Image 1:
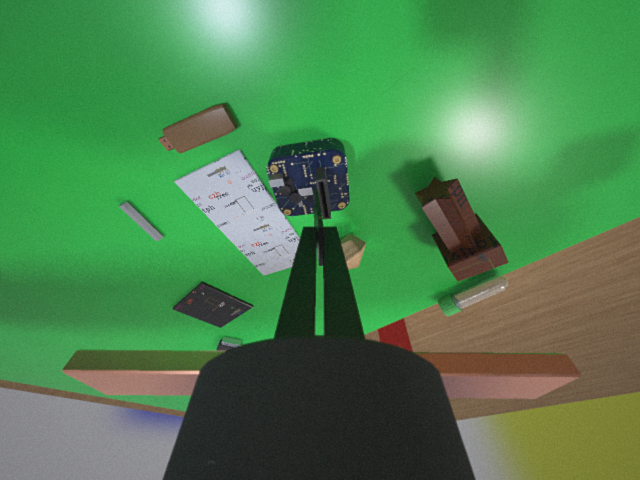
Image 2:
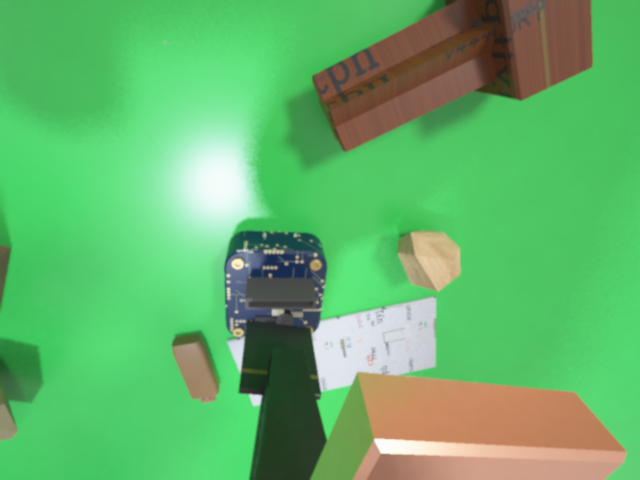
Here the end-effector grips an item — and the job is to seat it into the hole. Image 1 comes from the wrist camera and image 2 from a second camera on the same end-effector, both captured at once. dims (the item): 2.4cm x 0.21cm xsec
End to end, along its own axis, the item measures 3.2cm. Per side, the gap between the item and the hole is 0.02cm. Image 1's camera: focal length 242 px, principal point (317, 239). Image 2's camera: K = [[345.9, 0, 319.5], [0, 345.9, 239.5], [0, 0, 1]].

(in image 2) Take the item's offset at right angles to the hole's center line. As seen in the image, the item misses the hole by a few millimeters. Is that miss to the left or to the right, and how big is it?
To the left, 1 mm

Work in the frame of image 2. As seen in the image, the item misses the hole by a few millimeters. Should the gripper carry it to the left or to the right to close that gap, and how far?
To the right, 1 mm

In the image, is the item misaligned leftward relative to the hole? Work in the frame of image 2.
Yes

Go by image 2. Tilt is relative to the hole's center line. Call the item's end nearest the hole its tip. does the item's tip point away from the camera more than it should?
yes

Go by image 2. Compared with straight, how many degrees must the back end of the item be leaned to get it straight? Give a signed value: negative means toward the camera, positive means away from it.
+5.6°

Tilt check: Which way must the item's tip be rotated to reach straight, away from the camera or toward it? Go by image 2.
The tip must be rotated 5.6° toward the camera.

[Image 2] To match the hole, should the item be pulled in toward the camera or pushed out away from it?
Pulled in

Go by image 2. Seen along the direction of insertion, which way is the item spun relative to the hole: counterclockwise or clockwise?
It's spun clockwise.

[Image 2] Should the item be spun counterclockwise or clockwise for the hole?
Counterclockwise
